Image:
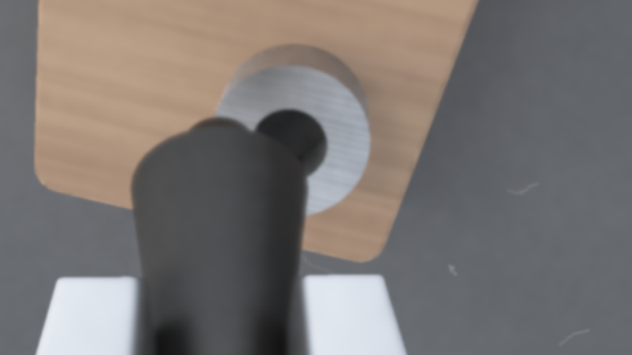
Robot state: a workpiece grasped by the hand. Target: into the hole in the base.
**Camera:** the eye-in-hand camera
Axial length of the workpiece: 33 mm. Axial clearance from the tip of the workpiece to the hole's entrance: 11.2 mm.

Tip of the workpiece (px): (219, 144)
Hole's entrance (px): (288, 146)
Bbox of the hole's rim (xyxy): [251, 109, 326, 180]
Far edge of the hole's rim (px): (279, 179)
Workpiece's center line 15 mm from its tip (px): (220, 252)
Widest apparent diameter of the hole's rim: 75 px
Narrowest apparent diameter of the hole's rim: 70 px
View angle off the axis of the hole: 24°
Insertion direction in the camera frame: [0.13, -0.60, 0.79]
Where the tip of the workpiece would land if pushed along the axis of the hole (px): (232, 107)
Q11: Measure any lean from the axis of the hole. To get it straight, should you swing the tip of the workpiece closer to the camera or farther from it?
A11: farther
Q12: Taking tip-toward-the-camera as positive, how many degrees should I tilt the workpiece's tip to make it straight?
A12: -18 degrees
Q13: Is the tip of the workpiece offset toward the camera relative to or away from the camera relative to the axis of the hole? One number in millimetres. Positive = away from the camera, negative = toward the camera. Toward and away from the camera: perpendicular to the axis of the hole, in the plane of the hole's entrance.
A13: -3
